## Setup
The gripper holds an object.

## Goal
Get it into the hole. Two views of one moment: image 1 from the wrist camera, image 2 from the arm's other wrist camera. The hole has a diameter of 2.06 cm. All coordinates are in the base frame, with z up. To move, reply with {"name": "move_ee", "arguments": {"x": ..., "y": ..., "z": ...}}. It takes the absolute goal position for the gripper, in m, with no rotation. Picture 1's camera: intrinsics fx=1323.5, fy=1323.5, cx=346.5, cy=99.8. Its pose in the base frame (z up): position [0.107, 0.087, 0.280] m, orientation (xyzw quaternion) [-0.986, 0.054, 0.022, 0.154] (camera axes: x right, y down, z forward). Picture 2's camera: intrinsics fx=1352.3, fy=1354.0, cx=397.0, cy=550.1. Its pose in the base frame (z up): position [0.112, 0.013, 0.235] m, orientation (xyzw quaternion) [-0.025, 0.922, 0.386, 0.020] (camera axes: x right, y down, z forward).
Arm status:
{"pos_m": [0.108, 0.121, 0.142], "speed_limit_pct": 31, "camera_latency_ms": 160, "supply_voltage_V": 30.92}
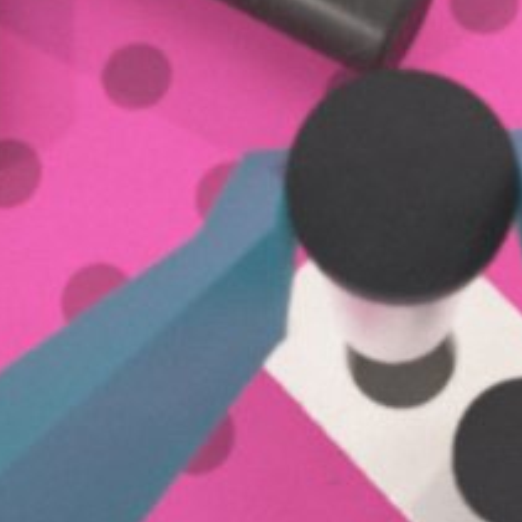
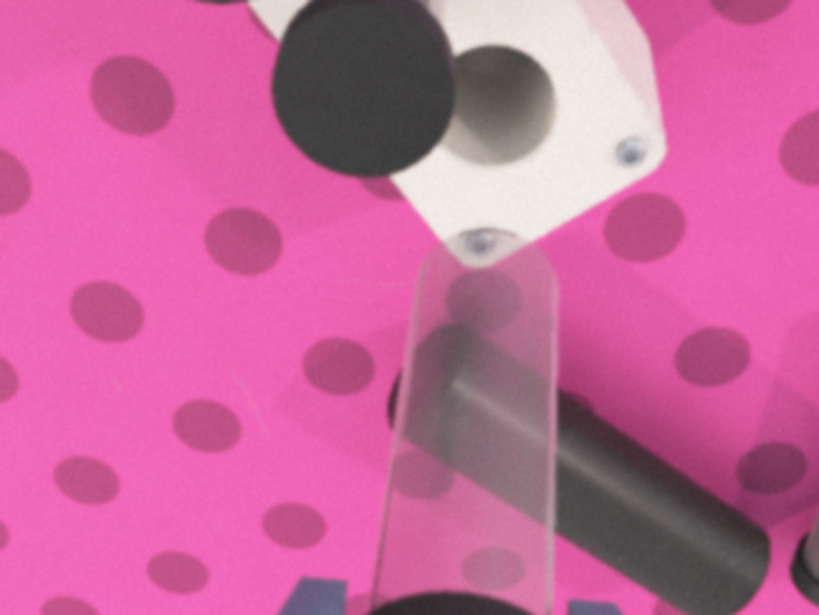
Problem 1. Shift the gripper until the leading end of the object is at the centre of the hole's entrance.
{"name": "move_ee", "arguments": {"x": 0.108, "y": 0.118, "z": 0.097}}
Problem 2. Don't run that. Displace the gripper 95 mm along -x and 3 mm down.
{"name": "move_ee", "arguments": {"x": 0.013, "y": 0.121, "z": 0.139}}
